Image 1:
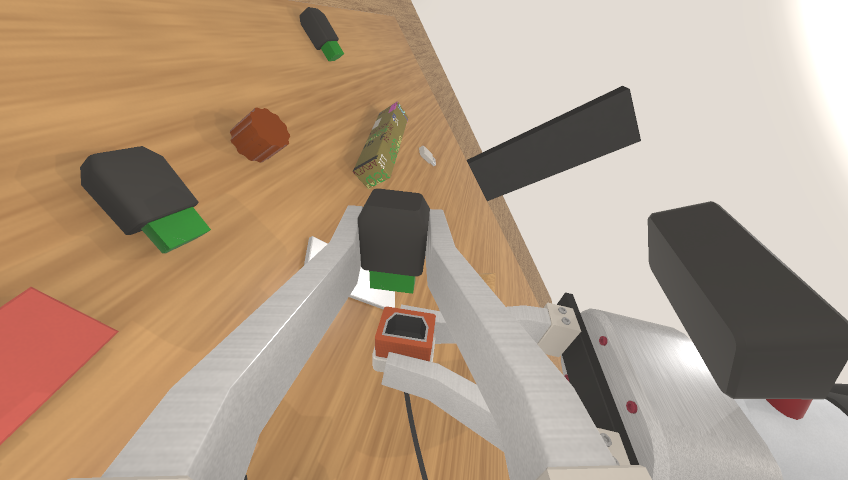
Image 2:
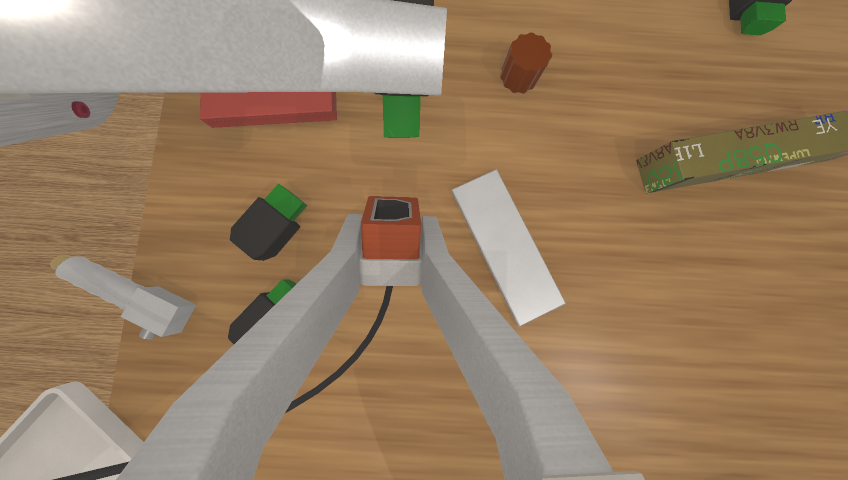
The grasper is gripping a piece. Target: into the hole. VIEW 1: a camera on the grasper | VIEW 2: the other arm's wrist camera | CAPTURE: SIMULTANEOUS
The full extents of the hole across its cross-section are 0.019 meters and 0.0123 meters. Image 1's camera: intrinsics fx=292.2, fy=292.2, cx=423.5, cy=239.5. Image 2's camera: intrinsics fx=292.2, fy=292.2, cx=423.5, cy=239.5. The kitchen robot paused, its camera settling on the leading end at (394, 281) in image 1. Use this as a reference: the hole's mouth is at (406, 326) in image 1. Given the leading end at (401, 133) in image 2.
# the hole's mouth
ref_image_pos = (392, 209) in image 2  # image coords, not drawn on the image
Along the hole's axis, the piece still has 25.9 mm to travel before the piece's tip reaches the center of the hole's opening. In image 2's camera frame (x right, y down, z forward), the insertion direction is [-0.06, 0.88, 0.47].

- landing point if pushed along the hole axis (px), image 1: (393, 319)
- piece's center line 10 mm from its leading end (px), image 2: (401, 102)
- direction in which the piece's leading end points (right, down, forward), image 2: [-0.03, 0.88, 0.47]
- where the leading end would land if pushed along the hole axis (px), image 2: (399, 202)
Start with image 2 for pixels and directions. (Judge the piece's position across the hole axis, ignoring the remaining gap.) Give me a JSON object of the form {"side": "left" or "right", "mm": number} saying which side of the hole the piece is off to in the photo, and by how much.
{"side": "right", "mm": 3}
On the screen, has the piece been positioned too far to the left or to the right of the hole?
It has been positioned too far to the right.
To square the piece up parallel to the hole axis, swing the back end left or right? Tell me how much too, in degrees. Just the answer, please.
1 degree right
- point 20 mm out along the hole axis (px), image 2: (392, 154)
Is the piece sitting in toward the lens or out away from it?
out
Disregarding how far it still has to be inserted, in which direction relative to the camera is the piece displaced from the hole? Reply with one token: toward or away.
away
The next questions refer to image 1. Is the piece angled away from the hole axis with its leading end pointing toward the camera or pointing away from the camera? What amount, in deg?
1 degree away
